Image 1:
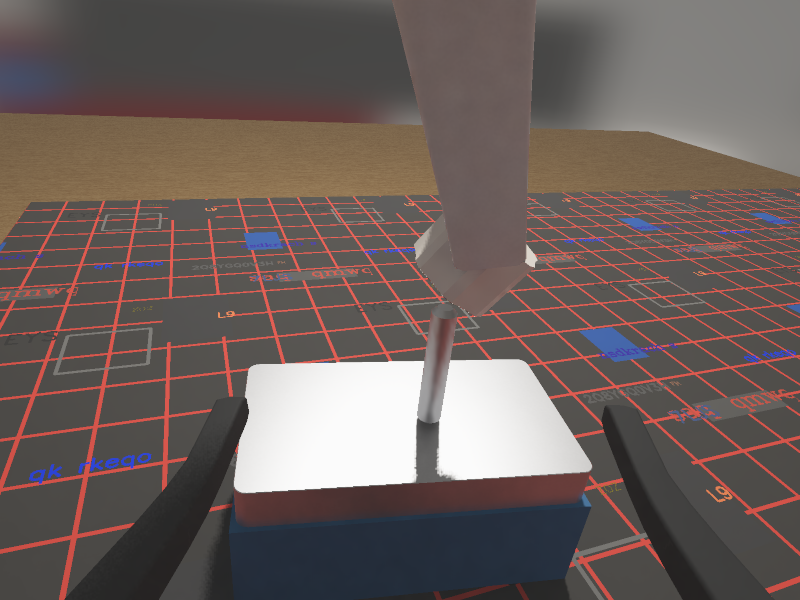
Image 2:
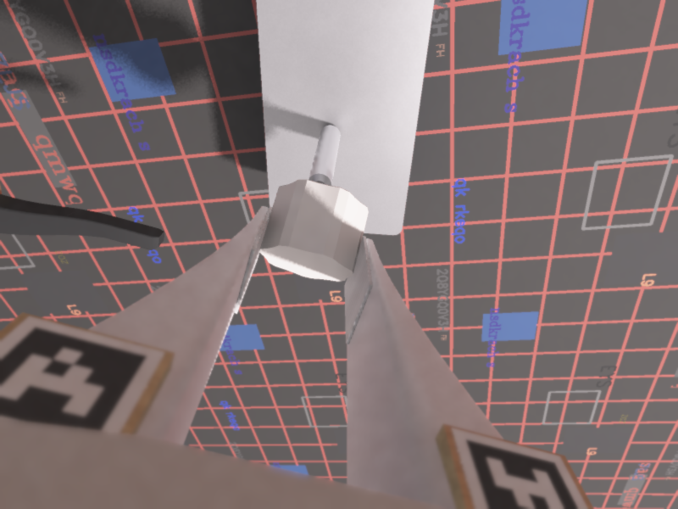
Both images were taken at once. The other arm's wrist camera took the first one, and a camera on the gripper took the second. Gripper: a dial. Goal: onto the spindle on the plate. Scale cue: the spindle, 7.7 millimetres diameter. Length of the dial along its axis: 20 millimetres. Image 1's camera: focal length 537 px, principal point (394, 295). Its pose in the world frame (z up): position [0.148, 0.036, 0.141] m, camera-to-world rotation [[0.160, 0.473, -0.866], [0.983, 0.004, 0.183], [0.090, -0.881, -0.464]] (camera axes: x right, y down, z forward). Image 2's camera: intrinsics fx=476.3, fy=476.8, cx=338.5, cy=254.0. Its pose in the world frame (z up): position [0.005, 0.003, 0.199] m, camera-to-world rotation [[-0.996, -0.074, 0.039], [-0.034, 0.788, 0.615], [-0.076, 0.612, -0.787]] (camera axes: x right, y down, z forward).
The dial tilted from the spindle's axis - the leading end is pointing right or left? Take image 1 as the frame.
Left
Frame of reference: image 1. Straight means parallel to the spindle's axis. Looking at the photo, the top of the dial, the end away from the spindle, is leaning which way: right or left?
right
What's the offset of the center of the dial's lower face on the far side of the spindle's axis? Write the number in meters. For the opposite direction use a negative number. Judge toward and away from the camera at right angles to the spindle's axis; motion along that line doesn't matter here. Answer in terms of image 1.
0.002
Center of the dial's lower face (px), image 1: (449, 279)
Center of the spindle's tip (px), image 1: (445, 307)
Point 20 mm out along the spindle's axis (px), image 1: (455, 242)
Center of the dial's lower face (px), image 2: (322, 202)
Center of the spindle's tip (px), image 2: (319, 186)
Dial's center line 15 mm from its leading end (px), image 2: (310, 248)
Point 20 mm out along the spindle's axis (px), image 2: (311, 222)
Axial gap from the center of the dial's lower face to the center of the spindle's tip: 0.008 m
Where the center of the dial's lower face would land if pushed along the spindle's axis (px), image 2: (325, 189)
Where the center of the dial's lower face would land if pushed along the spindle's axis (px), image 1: (445, 303)
